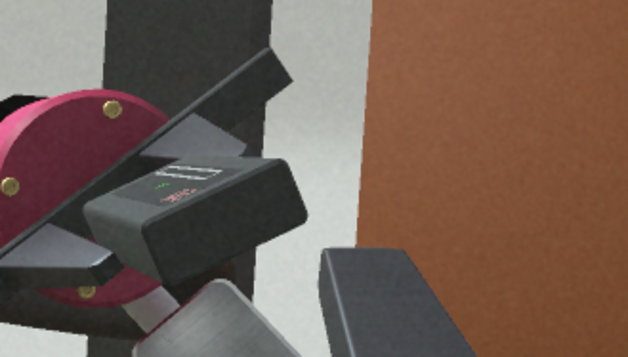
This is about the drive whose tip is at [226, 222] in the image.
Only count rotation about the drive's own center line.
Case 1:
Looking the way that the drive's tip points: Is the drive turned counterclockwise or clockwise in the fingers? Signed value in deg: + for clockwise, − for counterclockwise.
-12
